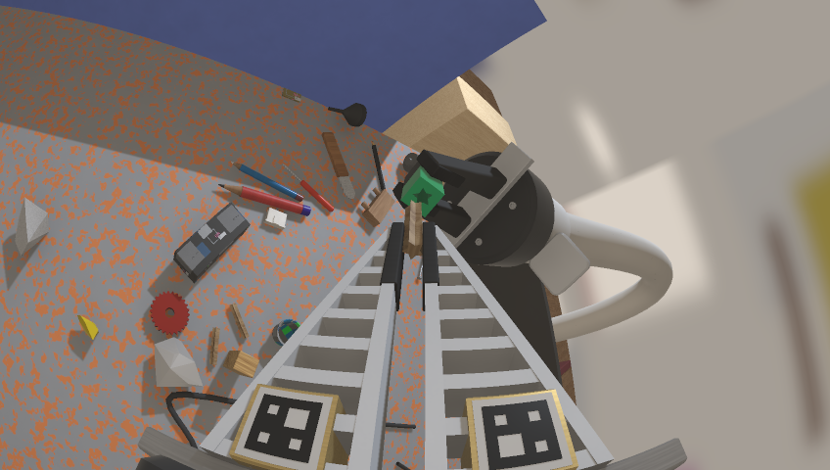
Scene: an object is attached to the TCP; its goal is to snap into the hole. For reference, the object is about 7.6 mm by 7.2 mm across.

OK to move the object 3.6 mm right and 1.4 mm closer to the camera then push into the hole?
No. Roll the object 24° clockwise, as seen from its rear end. Then make that move, and slide it straight in.

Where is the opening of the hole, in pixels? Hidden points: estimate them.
(422, 197)

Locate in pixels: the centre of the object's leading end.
(414, 207)

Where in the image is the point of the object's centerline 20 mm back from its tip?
(413, 228)

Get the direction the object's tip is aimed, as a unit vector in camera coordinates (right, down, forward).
[0.01, -0.49, 0.87]

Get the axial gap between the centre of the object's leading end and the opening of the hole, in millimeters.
9.0

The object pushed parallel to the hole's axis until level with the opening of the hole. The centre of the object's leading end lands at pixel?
(414, 199)
